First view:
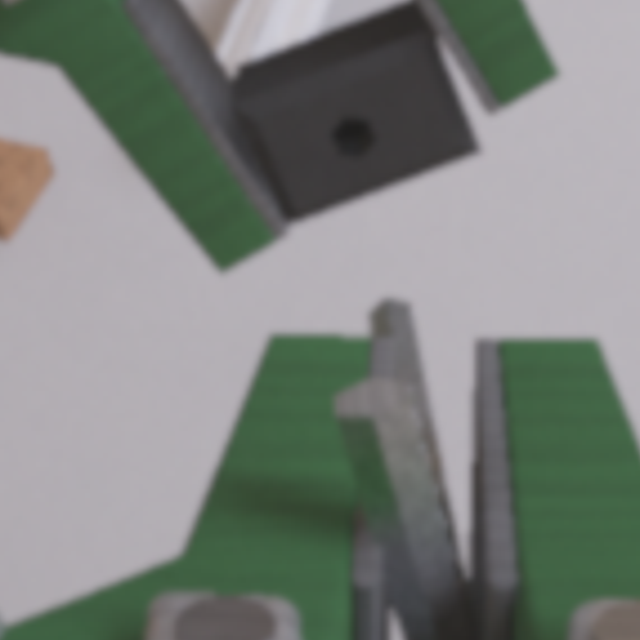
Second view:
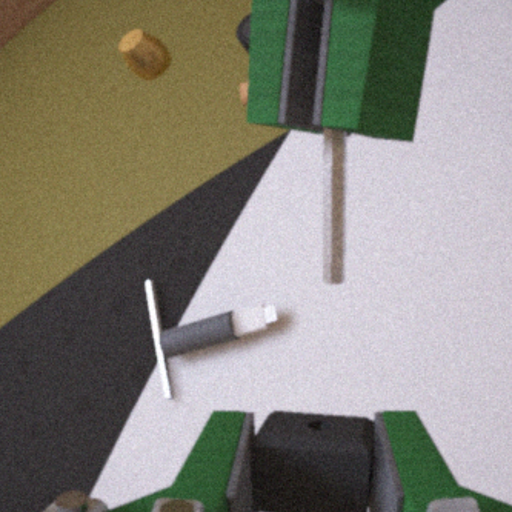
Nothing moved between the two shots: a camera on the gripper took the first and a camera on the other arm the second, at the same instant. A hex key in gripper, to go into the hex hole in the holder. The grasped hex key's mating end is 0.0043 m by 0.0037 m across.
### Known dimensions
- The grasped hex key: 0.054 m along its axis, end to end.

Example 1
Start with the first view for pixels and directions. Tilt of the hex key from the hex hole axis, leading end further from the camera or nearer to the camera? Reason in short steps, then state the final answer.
Leading end at (391, 317)
30 mm back along its center line: (419, 488)
If it were straight, that would be at (428, 504)
The difference has a component of 17.0 px nearer to the camera
At about 12.27 px/mm, that's 17.0 / 12.27 = 1.4 mm
Its tail end leans asin(1.4 / 30) = 3° that way, so its leading end points further from the camera
Answer: Further

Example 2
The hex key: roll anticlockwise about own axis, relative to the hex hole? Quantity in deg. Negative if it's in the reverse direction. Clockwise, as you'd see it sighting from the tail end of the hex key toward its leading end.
-8

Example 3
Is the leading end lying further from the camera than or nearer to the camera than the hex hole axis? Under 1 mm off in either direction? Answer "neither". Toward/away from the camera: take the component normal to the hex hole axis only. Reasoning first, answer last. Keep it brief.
The first view: leading end at (391, 317), hex hole at (353, 137)
The second view: leading end at (333, 282), hex hole at (319, 425)
Let g be the gap along the axis, d the offset away from the first view's camera, and s the offset to the right in the first view
s ≈ 0.4 mm
In the first view it looks 15.8 mm out along the axis: 0.33 g + 0.95 d = 15.8
In the second view it looks 26.0 mm out along the axis: 0.91 g + 0.39 d + 0.14 s = 26.0
Solving: g = 25.1 mm, d = 7.9 mm
Answer: Further

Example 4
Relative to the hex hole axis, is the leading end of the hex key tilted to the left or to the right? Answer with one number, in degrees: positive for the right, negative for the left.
1
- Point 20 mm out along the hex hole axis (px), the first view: (366, 211)
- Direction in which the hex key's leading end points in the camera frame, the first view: [-0.07, -0.18, 0.98]
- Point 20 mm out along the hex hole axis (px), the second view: (320, 318)
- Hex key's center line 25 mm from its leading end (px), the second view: (335, 145)
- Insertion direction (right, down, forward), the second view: [-0.01, 0.98, 0.19]
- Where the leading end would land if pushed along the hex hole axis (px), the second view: (331, 409)
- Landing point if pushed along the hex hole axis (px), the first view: (371, 211)

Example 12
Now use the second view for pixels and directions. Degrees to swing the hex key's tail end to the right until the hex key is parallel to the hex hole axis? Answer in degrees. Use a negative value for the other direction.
0

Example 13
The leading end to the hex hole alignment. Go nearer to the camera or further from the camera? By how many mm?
Nearer, 7.8 mm
